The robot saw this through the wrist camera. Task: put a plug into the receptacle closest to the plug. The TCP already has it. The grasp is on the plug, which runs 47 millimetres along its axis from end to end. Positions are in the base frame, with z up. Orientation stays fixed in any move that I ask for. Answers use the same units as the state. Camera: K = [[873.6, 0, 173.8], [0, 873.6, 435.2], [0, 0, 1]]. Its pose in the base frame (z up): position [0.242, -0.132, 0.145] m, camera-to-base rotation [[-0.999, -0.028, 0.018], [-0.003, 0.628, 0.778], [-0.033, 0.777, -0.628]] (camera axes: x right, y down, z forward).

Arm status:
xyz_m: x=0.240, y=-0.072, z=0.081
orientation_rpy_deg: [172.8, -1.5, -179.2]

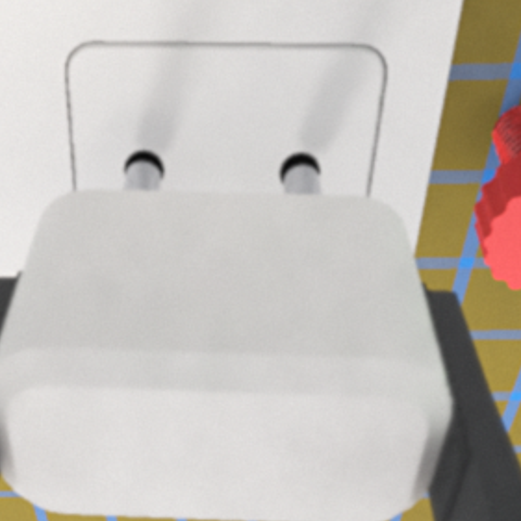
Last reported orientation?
[172.8, -1.5, -179.2]
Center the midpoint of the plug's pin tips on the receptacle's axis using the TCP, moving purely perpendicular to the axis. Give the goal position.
x=0.240, y=-0.072, z=0.081
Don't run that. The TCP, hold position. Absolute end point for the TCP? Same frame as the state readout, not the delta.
x=0.240, y=-0.072, z=0.081
